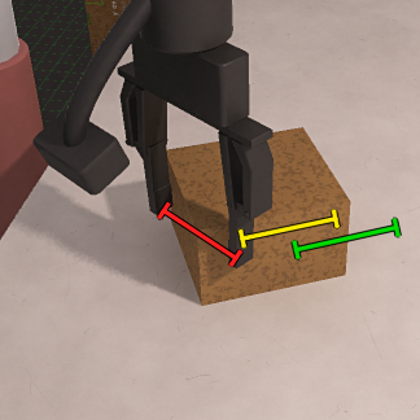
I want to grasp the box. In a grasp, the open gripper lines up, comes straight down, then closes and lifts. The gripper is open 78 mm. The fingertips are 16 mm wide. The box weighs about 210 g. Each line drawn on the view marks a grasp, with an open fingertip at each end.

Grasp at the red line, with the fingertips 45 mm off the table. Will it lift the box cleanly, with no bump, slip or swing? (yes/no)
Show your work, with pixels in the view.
Open fingertips: (163, 210) and (235, 258)
Way in: clear.
The fingers overlap it by 25 mm from their tips.
They meet a corner or a slope.
That's too steep for friction to hold.
Answer: no
